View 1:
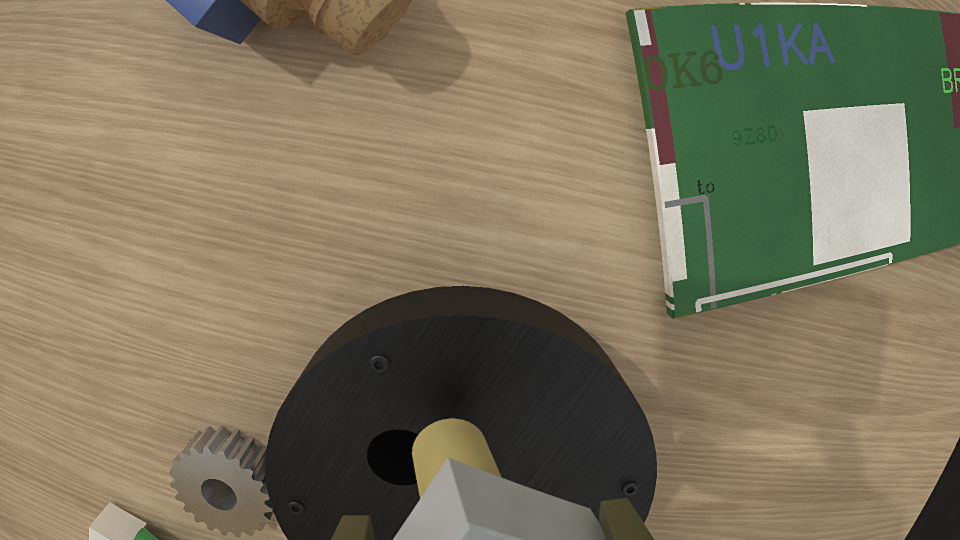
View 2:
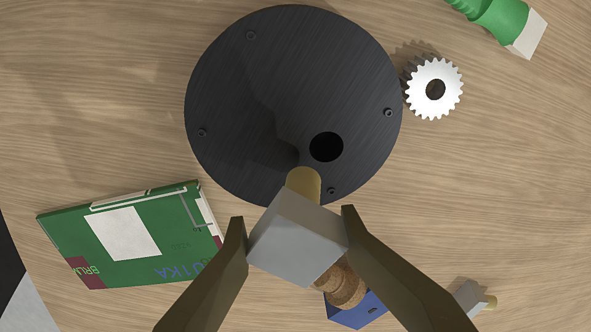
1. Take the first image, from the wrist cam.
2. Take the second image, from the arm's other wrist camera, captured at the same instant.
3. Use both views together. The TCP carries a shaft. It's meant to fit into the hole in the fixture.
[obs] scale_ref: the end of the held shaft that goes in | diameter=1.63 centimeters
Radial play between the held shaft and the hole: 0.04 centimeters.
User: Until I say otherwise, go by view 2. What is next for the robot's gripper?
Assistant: Tilt the shaft's tail end 9.9° right, pivoting on its tip. Move the shaft 14.2 mm right and 7.6 mm to the near side. Then slide it straight in.
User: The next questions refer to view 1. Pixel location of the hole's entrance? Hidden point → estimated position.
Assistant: (400, 458)
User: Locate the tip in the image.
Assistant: (448, 446)
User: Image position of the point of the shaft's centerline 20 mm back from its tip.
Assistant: (464, 500)
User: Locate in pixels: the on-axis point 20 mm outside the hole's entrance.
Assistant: (392, 508)
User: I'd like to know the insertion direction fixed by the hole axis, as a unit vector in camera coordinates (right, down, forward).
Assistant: [-0.03, -0.23, 0.97]
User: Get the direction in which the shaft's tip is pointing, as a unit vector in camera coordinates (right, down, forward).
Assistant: [-0.21, -0.22, 0.95]
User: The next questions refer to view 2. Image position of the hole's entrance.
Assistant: (326, 147)
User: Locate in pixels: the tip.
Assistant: (303, 178)
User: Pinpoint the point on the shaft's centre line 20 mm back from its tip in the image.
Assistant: (300, 204)
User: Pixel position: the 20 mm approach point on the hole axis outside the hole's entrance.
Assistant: (333, 168)
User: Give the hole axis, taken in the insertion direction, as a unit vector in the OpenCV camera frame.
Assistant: [-0.08, -0.51, 0.86]
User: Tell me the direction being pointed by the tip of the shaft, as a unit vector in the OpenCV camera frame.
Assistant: [0.10, -0.52, 0.85]
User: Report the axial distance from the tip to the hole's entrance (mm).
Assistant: 10.5 mm
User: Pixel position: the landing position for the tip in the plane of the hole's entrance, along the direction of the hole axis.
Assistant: (301, 167)
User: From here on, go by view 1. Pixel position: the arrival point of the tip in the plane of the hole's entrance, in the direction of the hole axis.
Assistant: (449, 422)
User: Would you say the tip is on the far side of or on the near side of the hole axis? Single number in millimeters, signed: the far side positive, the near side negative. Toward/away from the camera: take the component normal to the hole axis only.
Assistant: -12.1
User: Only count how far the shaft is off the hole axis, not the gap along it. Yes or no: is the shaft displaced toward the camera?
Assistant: Yes
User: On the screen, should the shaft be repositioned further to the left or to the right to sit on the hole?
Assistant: It should be repositioned further to the left.
